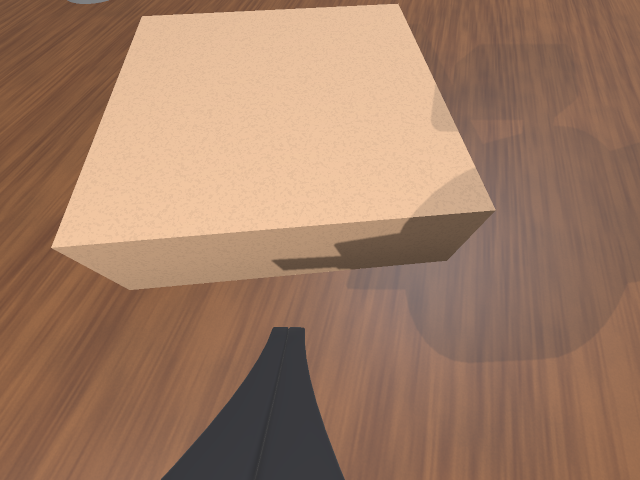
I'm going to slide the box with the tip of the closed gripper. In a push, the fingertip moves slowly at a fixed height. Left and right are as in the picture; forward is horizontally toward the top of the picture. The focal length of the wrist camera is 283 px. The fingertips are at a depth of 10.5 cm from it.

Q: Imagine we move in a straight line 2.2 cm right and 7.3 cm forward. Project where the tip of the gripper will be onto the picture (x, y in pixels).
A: (341, 178)

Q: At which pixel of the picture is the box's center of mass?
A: (281, 128)

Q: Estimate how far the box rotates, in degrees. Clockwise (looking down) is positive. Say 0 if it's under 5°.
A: -10

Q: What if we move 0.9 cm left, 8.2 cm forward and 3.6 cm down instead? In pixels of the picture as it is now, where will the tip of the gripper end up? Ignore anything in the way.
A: (286, 206)

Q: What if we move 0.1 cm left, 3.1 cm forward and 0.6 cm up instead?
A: (289, 249)

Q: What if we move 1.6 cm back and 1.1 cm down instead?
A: (289, 382)

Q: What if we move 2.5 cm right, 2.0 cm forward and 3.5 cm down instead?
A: (346, 303)

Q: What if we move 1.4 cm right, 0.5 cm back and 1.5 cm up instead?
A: (326, 338)

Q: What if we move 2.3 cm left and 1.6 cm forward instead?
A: (233, 290)
